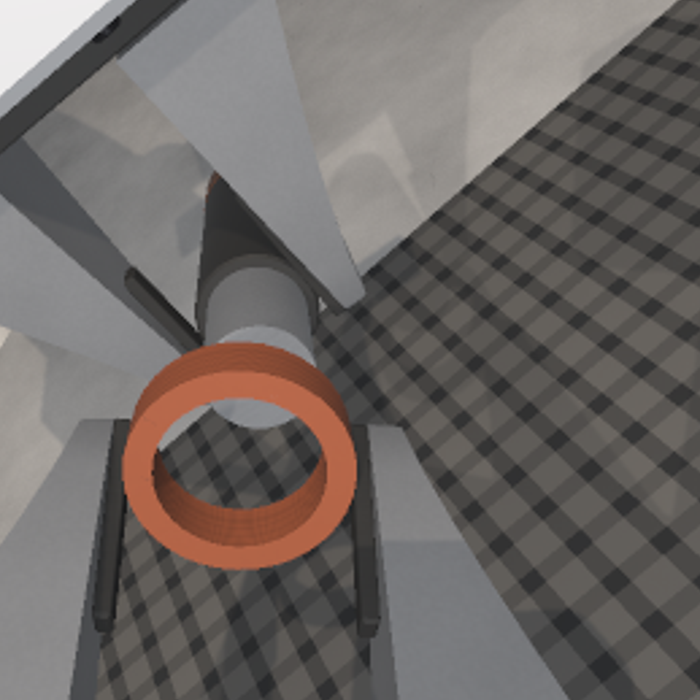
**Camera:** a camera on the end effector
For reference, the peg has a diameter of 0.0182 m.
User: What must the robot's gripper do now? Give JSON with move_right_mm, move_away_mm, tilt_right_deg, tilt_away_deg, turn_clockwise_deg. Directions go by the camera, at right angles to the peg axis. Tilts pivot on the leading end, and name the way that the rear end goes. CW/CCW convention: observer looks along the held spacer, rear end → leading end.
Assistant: {"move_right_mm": 2.9, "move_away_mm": 1.6, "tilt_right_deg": 1, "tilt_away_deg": 0, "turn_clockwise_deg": 0}
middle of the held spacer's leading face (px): [240, 440]
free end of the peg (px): [259, 378]
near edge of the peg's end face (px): [258, 326]
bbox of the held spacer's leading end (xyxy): [130, 340, 350, 531]
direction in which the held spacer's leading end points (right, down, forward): [0.00, -0.44, 0.90]
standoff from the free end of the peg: 22 mm
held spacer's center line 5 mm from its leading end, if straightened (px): [240, 459]
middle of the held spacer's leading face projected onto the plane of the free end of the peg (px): [240, 369]
